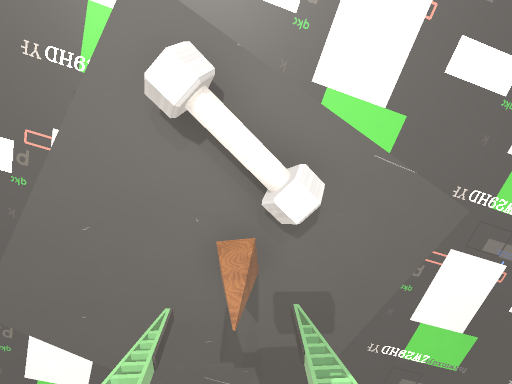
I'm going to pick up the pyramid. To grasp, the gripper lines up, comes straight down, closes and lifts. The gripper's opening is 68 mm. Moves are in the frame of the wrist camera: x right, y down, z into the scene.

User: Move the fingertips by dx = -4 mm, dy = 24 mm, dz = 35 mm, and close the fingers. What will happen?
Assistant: It's held firmly, and lifts cleanly.

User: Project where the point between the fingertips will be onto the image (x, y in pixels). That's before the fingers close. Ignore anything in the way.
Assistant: (231, 322)

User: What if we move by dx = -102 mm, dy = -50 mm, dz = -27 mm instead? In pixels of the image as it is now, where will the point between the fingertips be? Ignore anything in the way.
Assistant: (15, 233)
